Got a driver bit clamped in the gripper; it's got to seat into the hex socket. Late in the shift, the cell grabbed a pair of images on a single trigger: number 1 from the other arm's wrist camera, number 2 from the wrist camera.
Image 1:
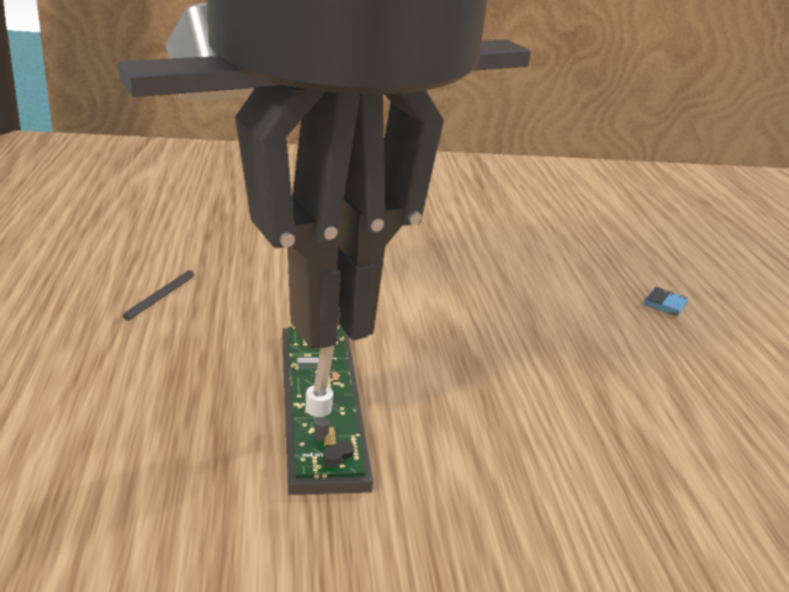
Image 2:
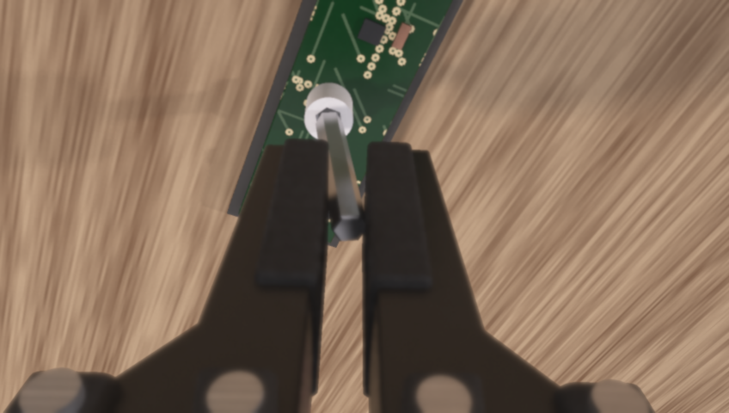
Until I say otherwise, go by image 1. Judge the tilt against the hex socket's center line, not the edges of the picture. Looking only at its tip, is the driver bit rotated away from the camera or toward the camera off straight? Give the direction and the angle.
Toward the camera, 2°

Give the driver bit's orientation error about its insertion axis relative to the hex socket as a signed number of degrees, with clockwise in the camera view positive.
-21°

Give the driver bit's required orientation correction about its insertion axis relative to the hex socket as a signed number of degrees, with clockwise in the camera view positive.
21°

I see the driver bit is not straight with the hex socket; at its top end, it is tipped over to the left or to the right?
It is tipped to the right.

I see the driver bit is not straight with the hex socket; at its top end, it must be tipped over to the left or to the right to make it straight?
It must be tipped to the left.

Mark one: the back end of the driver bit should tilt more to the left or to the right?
left
